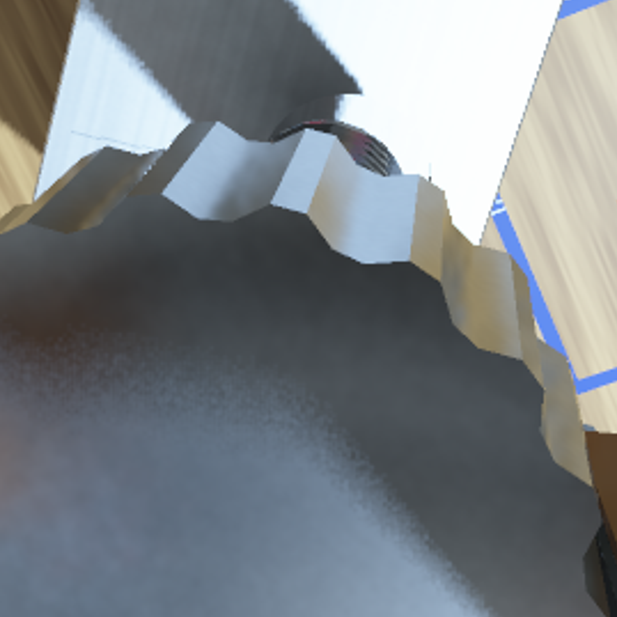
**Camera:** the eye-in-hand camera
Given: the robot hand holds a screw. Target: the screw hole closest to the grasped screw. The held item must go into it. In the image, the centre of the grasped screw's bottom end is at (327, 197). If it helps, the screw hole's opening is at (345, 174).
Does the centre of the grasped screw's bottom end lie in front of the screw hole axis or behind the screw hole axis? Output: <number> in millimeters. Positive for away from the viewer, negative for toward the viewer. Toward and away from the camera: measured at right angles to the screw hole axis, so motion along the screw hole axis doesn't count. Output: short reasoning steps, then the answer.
Tip at (327, 197), screw hole at (345, 174)
Gap along the axis ≈ 10.7 mm
Pushed straight in, it lands at (327, 164)
Its miss has a component of 10.2 px toward the viewer
Scale that way ≈ 7.39 px/mm
Offset = 10.2 / 7.39 = 1.4 mm
Answer: -1.4

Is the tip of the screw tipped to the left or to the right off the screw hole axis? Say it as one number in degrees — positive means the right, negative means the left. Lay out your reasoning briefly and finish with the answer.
Tip at (327, 197)
50 mm back along its center line: (274, 353)
If it were straight, that would be at (322, 425)
The difference has a component of 48.1 px to the left
At about 11.75 px/mm, that's 48.1 / 11.75 = 4.1 mm
Its rear end leans asin(4.1 / 50) = 5° that way, so its tip points to the right
Answer: 5

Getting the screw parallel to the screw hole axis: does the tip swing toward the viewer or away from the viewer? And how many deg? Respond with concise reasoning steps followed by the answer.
If it were straight, the screw would be seen about 23° from end-on
It's seen about 16° from end-on
Its rear end leans 23 - 16 = 7° toward the viewer, so its tip points away from the viewer
Answer: toward, 7°

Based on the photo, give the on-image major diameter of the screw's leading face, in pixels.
153 px

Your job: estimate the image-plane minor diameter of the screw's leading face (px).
145 px

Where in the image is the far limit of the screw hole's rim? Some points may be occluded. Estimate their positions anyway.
(345, 252)

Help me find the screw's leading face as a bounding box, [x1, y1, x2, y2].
[252, 123, 403, 270]

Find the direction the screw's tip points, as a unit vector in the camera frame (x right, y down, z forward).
[0.17, -0.17, 0.97]
